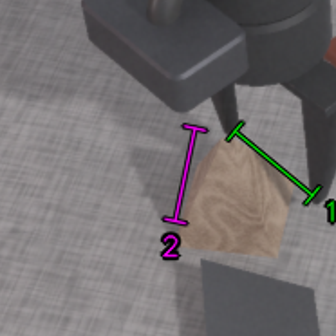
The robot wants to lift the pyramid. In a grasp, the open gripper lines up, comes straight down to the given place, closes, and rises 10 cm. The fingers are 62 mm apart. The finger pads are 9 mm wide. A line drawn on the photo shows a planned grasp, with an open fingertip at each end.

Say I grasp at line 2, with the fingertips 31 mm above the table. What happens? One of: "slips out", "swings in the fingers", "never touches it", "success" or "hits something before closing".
never touches it
